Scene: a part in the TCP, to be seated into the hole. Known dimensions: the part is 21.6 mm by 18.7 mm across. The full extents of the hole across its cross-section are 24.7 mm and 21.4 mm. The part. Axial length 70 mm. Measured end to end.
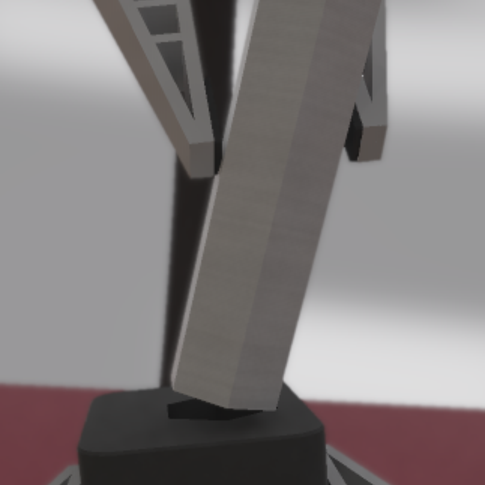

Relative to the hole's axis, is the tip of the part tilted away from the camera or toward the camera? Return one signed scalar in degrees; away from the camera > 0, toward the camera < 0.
1

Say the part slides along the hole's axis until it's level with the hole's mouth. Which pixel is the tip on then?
x=223, y=422

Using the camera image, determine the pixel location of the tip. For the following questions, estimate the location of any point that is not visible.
x=221, y=393

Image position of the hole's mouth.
x=220, y=406

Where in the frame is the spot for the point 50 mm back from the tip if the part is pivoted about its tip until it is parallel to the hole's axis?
x=199, y=104

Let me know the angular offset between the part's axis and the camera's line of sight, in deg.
78 deg

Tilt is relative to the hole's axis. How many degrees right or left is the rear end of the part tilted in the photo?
17° right.

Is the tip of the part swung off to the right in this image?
No.

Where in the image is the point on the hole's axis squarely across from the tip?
x=218, y=379

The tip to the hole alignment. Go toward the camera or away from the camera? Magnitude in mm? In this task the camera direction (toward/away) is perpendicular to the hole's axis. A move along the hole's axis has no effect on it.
Away, 13 mm

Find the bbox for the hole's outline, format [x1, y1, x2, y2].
[167, 393, 277, 420]

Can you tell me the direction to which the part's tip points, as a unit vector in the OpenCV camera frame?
[-0.21, 0.94, 0.26]
